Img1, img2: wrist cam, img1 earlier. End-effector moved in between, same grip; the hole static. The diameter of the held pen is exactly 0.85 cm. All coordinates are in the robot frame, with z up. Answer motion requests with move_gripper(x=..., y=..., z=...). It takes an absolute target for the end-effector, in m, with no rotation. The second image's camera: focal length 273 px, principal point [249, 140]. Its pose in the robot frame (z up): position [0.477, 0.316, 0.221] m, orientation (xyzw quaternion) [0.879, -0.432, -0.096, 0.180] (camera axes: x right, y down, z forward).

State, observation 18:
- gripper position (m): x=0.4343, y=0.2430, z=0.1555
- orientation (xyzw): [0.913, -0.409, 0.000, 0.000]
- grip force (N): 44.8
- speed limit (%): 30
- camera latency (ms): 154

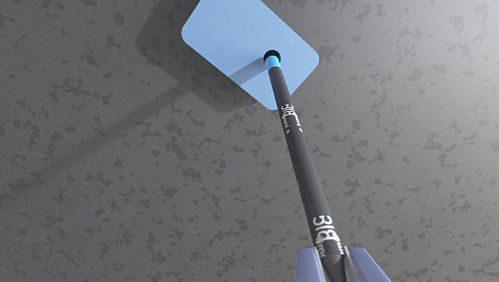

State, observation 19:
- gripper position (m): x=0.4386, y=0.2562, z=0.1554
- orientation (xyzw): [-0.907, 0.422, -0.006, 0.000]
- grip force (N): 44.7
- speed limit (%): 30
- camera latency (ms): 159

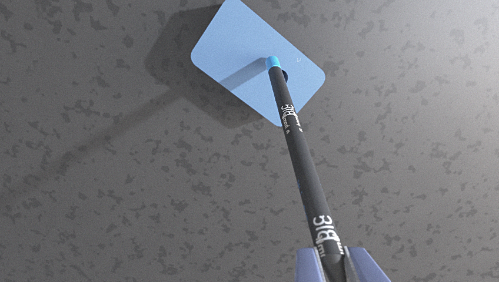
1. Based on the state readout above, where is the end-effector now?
x=0.4386, y=0.2562, z=0.1554
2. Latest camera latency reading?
159 ms
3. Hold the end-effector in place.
move_gripper(x=0.4386, y=0.2562, z=0.1554)
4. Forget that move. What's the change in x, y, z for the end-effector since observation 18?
x=0.0043, y=0.0132, z=-0.0001
